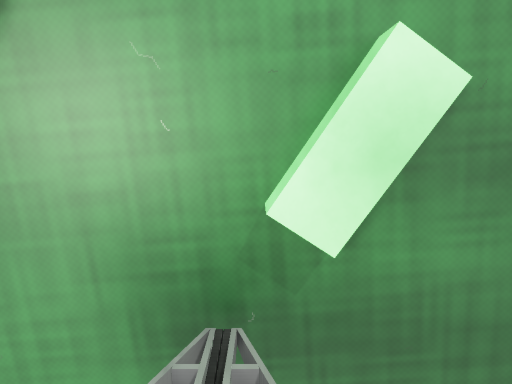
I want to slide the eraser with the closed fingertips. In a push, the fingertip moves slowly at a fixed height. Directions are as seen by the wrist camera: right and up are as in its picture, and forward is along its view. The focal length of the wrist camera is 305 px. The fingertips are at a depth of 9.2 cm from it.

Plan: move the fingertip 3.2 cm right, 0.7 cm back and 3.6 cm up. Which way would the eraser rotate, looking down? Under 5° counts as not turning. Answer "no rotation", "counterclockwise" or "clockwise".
counterclockwise

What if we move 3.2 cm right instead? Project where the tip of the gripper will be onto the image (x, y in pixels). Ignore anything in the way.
(332, 335)
